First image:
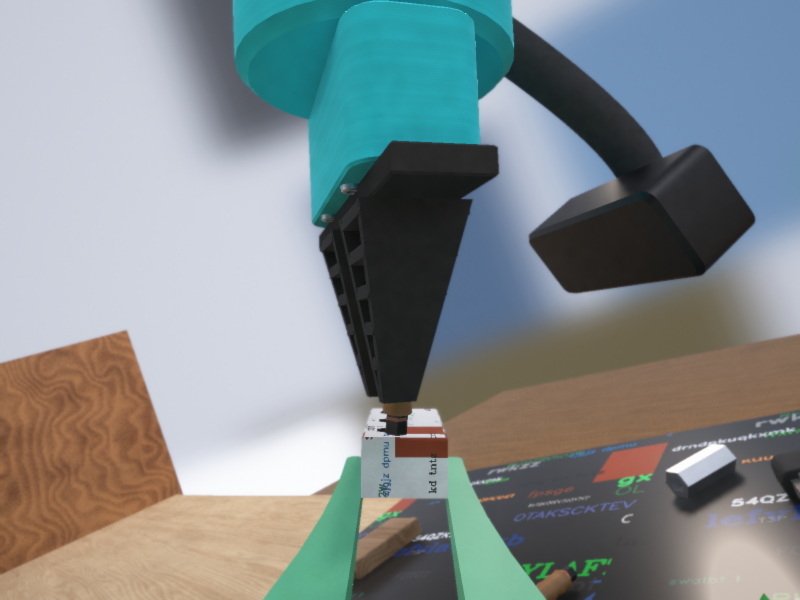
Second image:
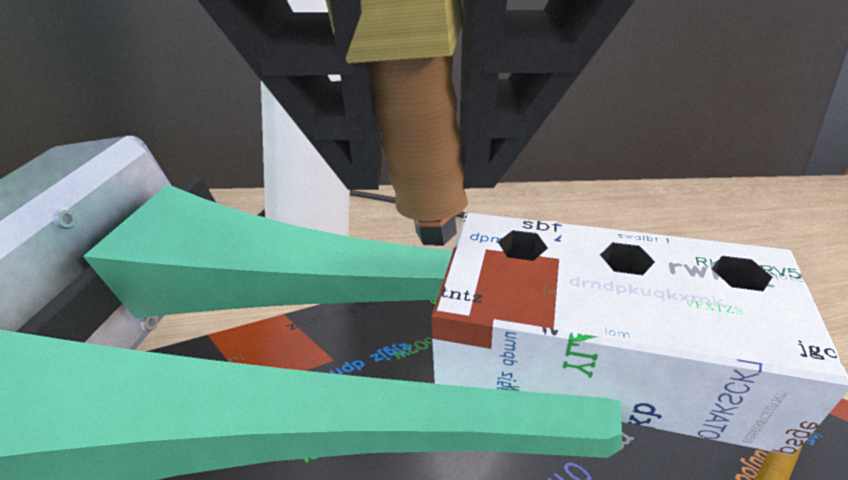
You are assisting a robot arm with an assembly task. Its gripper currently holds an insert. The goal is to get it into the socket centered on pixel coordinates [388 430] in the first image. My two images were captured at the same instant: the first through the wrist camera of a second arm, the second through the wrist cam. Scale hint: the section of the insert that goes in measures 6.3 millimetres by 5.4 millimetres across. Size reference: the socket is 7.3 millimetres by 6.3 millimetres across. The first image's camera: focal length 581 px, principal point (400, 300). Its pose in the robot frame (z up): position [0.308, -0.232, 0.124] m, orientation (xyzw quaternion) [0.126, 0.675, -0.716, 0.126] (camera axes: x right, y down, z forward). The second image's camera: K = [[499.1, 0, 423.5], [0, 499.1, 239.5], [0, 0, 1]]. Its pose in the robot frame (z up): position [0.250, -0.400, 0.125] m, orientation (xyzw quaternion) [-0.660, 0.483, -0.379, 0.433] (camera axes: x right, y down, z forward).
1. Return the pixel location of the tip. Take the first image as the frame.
(396, 432)

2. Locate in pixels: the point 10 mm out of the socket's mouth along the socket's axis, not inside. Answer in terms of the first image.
(388, 394)

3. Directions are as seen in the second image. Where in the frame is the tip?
(436, 234)

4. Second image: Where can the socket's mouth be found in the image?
(522, 244)

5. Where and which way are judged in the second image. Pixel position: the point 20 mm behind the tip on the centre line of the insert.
(416, 112)

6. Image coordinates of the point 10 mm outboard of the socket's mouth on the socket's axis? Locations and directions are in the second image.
(528, 189)

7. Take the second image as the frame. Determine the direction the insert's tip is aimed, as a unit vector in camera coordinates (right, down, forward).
[0.14, 0.75, 0.65]

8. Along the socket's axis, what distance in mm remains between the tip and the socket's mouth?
1.8 mm

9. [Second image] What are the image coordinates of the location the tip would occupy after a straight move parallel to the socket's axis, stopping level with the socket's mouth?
(436, 243)

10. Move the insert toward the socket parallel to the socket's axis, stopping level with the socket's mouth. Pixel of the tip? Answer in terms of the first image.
(395, 439)

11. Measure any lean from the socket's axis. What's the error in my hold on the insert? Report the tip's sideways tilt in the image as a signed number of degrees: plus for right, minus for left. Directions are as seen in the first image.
-3°

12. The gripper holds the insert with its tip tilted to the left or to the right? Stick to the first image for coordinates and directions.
The tip is tilted to the left.

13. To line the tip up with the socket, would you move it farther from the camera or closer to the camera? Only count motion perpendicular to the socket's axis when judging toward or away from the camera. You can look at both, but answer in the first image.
Farther

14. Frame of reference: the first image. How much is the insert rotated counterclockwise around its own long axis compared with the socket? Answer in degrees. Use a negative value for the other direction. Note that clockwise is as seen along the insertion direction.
4

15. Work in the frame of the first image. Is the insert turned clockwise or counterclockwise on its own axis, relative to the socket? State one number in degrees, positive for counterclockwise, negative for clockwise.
4

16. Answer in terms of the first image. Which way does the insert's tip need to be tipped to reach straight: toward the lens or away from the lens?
Toward the lens, by 5°.

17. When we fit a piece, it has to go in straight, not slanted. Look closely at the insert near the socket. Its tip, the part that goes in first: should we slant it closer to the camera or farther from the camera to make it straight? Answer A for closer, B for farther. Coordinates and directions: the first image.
A

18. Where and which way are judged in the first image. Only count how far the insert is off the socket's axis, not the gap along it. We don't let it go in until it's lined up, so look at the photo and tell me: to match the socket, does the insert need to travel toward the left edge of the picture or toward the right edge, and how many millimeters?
Toward the left edge, 2.0 mm

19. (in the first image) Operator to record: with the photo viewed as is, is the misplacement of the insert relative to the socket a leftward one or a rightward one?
Rightward

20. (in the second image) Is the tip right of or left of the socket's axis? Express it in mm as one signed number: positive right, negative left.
-12.8
